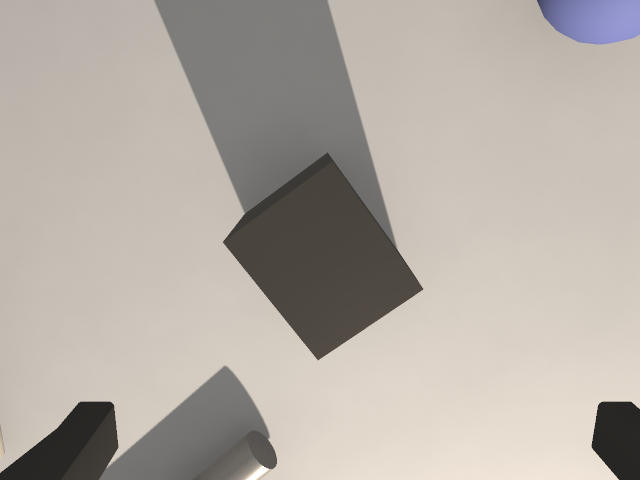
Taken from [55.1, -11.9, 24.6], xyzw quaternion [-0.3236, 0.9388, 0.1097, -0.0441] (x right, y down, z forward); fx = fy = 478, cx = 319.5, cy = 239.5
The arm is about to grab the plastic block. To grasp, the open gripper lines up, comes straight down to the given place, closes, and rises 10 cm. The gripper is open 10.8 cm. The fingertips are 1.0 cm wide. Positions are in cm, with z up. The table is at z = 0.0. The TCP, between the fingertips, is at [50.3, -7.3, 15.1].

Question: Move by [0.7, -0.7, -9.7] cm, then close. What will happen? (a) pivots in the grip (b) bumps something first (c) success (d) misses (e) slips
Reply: c

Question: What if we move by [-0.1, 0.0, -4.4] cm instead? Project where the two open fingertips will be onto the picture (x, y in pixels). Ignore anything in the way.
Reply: [176, 342] and [518, 342]

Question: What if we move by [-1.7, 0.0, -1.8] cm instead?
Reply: [198, 418] and [600, 418]
